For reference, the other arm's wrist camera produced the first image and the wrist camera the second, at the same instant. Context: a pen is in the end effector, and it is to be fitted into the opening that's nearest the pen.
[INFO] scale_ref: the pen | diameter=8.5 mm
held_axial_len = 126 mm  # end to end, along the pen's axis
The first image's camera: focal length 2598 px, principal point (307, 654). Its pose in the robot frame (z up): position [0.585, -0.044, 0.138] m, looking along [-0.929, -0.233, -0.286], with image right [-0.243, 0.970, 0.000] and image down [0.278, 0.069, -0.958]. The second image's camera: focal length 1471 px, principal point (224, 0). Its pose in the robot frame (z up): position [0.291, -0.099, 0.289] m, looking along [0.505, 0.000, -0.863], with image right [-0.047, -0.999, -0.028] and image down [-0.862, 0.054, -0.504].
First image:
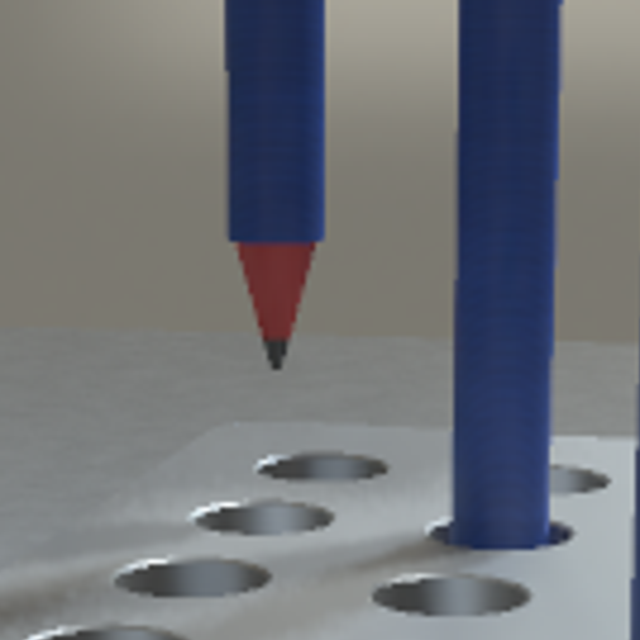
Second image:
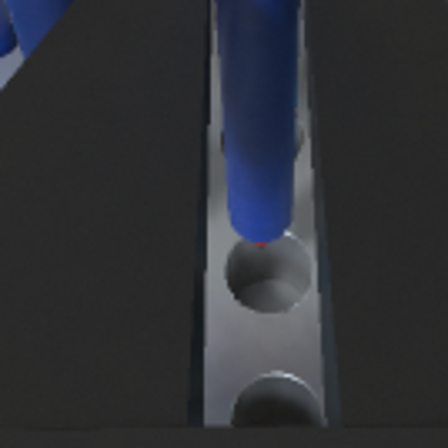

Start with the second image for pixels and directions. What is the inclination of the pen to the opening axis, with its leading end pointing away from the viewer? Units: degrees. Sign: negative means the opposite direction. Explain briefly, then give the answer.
Leading end at (261, 244)
50 mm back along its center line: (258, 77)
If it were straight, that would be at (258, 77)
The difference has a component of 0.3 px away from the viewer
At about 8.24 px/mm, that's 0.3 / 8.24 = 0.0 mm
Its rear end leans asin(0.0 / 50) = 0° that way
Answer: 0
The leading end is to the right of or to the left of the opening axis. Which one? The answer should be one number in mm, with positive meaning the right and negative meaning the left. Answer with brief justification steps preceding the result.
Leading end at (261, 244), opening at (268, 270)
Gap along the axis ≈ 13.4 mm
Pushed straight in, it lands at (261, 278)
Its miss has a component of 7.0 px to the left
Scale that way ≈ 6.84 px/mm
Offset = 7.0 / 6.84 = 1.0 mm
Answer: -1.0
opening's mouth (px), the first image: (262, 517)
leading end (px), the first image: (276, 369)
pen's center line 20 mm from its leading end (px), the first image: (275, 142)
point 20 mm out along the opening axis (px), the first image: (261, 297)
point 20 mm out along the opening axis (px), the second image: (268, 219)
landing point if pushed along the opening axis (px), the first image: (277, 515)
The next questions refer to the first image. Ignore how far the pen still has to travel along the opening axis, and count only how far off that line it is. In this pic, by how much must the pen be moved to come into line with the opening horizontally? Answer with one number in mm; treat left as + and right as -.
+1.3 mm
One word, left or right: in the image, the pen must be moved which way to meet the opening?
left
